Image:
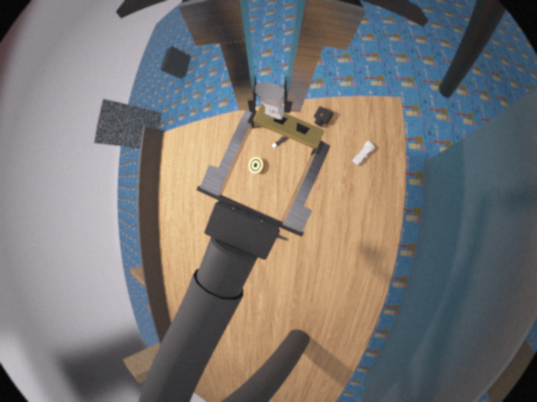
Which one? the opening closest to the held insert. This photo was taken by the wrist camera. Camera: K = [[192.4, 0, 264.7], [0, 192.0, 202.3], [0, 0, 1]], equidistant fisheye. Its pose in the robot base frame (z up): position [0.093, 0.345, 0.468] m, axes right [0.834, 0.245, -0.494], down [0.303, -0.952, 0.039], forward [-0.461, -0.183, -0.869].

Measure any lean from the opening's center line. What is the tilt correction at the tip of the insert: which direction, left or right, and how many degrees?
Left, 7.0°
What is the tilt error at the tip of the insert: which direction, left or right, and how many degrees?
Right, 7.0°
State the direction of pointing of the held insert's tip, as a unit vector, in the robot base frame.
[-0.38, 0.00, -0.93]
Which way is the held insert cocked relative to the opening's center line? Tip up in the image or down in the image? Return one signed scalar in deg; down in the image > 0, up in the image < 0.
3.1
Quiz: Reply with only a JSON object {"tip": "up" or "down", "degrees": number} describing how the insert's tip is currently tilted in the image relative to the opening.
{"tip": "down", "degrees": 3.1}
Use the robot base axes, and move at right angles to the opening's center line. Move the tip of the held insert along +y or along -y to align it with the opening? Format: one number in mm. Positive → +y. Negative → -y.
-2.4
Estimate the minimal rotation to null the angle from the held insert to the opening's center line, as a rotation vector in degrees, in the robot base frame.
[1, 7, -1]
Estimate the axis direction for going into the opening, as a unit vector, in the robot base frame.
[-0.49, 0.02, -0.87]
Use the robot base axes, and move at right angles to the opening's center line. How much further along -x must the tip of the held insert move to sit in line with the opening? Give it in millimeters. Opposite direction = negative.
-4.2
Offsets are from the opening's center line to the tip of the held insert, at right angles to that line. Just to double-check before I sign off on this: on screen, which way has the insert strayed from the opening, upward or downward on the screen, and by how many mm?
Upward, 3.5 mm
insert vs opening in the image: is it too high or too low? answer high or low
high
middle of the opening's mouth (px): (279, 119)
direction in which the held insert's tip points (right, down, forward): [0.14, -0.15, 0.98]
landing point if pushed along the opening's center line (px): (275, 116)
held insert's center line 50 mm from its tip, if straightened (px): (278, 98)
